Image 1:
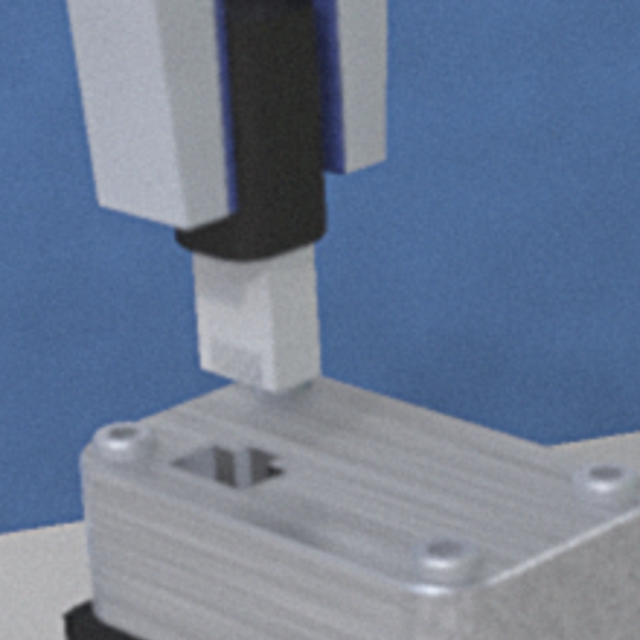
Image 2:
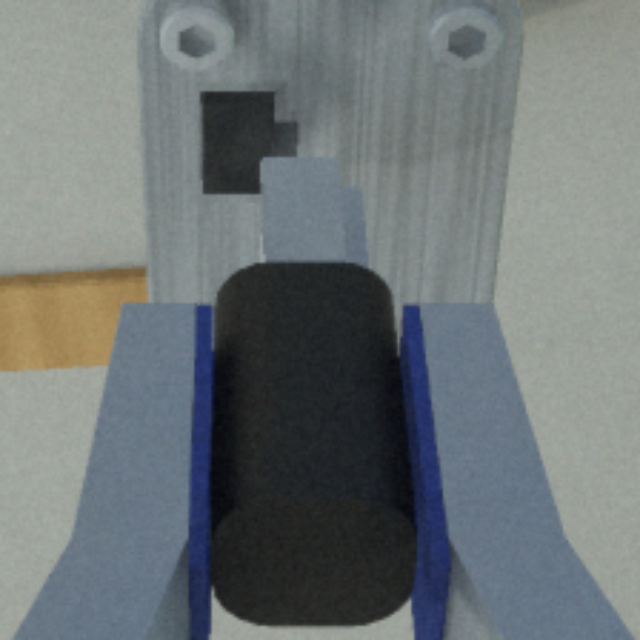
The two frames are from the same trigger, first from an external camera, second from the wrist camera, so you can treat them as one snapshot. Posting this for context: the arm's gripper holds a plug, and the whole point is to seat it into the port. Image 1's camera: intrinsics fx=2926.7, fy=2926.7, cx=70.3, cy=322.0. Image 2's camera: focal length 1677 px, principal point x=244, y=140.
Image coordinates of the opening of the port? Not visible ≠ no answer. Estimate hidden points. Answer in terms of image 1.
x=227, y=467
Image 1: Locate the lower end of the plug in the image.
x=260, y=372
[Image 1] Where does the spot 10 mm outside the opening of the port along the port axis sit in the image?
x=221, y=380
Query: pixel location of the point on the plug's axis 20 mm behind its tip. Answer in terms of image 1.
x=248, y=194
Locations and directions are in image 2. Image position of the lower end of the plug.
x=298, y=206
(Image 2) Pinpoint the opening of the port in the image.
x=237, y=143
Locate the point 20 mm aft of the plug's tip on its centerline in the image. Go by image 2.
x=305, y=363
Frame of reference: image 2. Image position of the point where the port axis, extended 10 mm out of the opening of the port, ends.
x=237, y=210
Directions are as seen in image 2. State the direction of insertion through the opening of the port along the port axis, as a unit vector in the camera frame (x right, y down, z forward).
[0.00, -0.59, 0.81]
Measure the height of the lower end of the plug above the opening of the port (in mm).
9
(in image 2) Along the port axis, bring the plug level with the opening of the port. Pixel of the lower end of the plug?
x=296, y=145
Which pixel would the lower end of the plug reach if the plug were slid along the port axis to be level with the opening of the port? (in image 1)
x=265, y=452
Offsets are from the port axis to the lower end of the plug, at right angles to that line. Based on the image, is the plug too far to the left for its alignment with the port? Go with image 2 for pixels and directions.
No
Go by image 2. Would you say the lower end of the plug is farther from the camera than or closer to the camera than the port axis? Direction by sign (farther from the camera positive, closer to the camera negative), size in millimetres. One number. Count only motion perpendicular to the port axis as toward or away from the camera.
0
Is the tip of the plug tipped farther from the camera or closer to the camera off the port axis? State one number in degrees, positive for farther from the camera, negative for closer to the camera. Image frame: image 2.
0
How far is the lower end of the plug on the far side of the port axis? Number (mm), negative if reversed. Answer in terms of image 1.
3
